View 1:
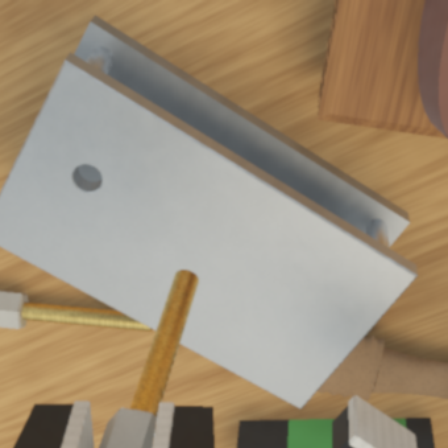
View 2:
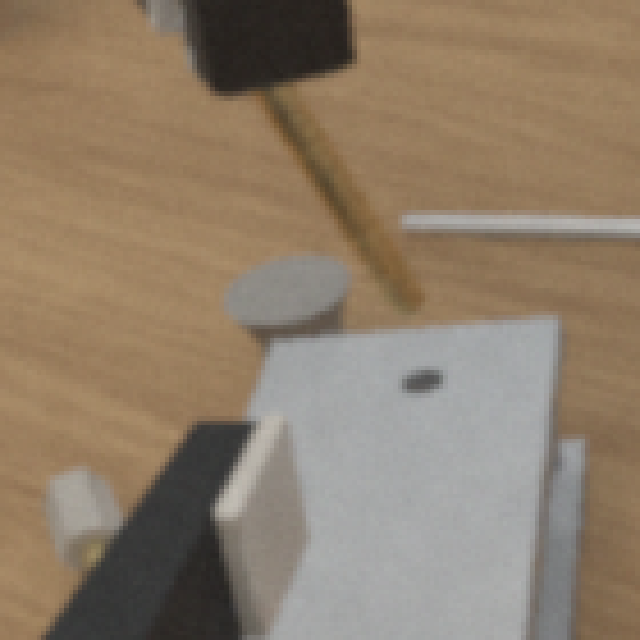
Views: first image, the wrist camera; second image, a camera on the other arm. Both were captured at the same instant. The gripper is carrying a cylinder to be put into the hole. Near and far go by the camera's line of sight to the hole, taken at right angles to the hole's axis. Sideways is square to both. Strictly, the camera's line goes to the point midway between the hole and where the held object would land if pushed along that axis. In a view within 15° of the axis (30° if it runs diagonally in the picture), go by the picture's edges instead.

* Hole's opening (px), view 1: (87, 178)
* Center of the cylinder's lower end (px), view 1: (187, 275)
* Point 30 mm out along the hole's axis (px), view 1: (53, 251)
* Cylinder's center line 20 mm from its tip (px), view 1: (161, 358)
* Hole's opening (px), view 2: (422, 380)
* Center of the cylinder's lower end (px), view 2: (413, 309)
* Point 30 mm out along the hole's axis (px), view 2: (376, 201)
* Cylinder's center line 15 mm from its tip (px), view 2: (351, 211)
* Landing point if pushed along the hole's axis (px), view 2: (456, 479)
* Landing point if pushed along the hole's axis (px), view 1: (203, 207)
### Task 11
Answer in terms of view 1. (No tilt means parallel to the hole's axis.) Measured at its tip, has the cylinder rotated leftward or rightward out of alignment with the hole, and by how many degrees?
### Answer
Rightward, 1.7°
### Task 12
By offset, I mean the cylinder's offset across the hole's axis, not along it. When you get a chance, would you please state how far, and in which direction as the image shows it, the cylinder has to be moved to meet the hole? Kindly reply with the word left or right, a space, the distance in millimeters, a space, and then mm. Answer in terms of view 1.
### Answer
left 24.2 mm
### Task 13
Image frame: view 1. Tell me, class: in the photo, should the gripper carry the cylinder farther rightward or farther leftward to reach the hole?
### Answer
It should carry it farther leftward.
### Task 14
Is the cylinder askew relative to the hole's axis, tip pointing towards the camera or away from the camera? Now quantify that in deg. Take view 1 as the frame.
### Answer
16.1 deg towards
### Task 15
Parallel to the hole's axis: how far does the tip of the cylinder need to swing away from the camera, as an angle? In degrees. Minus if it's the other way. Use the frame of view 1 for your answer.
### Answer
16.1
